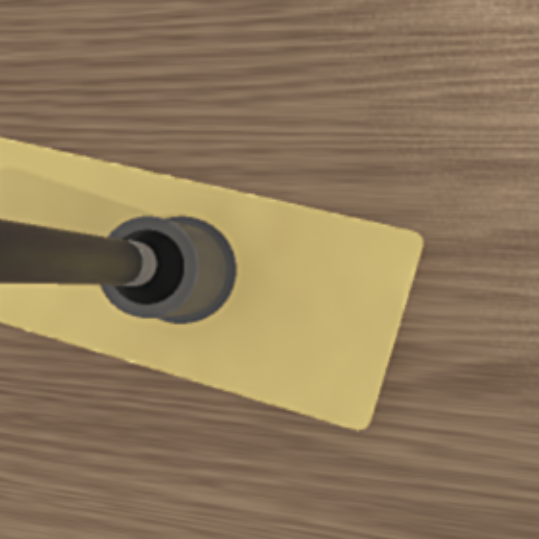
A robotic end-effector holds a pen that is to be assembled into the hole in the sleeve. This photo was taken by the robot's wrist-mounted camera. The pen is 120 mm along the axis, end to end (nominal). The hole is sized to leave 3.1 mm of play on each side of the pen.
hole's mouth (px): (146, 267)
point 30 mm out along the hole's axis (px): (106, 263)
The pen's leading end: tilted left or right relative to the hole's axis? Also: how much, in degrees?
0°
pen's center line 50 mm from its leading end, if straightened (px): (58, 256)
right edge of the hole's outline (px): (184, 266)
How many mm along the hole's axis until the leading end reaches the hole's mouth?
Hard to tell from nearly end-on: roughly 0 to 6 mm. A look from the side would help.
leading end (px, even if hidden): (135, 263)
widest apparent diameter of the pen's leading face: 33 px
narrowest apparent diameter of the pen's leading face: 32 px
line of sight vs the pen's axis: 13°
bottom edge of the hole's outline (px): (146, 304)
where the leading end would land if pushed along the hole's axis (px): (138, 264)
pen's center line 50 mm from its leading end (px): (58, 256)
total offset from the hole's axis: 1.7 mm
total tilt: 0°
